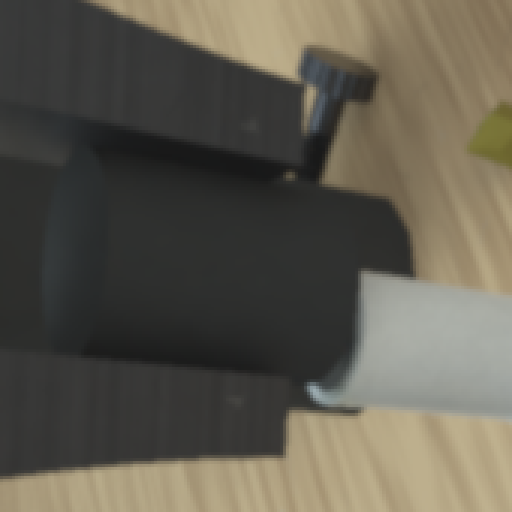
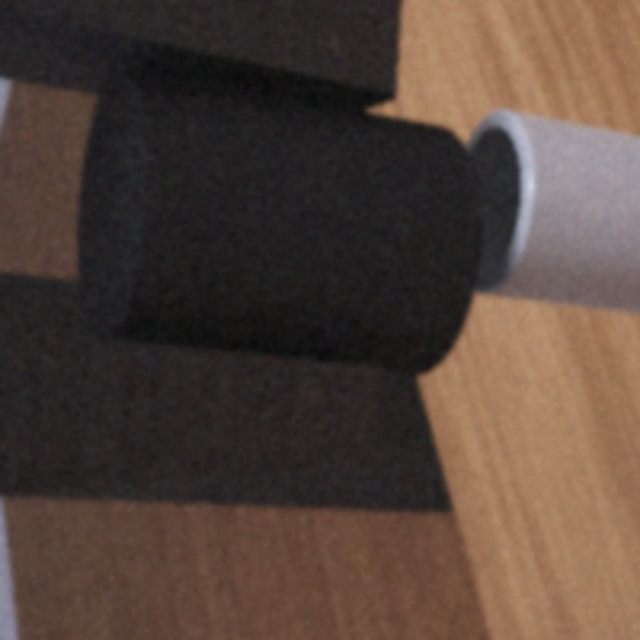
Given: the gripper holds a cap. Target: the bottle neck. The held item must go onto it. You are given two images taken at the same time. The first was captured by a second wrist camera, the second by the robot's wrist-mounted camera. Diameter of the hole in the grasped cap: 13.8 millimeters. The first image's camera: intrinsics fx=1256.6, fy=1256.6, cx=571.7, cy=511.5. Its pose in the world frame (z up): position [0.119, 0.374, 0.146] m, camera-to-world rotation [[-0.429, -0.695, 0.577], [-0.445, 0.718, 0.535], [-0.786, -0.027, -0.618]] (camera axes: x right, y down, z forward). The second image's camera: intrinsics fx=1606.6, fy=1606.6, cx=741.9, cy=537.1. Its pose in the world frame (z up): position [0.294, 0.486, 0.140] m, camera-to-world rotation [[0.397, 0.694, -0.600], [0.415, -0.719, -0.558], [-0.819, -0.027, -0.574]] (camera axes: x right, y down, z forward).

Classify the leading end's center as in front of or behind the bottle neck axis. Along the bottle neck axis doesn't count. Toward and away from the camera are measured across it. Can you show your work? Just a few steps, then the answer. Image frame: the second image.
The second image: leading end at [429, 252], bottle neck at [487, 202]
The first image: leading end at [316, 291], bottle neck at [330, 336]
Let g be the gap along the axis, d the offset away from the second image's camera, and s the offset downward in the second image
s ≈ 3.9 mm
In the second image it looks 3.4 mm out along the axis: 0.91 g + 0.42 d - 0.01 s = 3.4
In the first image it looks 1.6 mm out along the axis: 0.89 g - 0.45 d - 0.02 s = 1.6
Solving: g = 2.9 mm, d = 2.0 mm
=> behind

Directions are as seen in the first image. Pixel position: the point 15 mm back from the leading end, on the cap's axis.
[148, 266]

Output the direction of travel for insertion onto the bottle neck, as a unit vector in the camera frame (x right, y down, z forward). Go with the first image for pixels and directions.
[0.79, 0.03, 0.62]

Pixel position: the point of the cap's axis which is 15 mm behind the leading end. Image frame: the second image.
[207, 221]

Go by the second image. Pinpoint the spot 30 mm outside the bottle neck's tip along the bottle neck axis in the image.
[9, 125]

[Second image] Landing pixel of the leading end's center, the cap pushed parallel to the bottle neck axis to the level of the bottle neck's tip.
[468, 257]

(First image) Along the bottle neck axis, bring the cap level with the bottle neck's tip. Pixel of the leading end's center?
[345, 295]

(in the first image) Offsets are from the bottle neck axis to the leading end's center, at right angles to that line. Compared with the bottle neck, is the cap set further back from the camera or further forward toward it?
Further forward
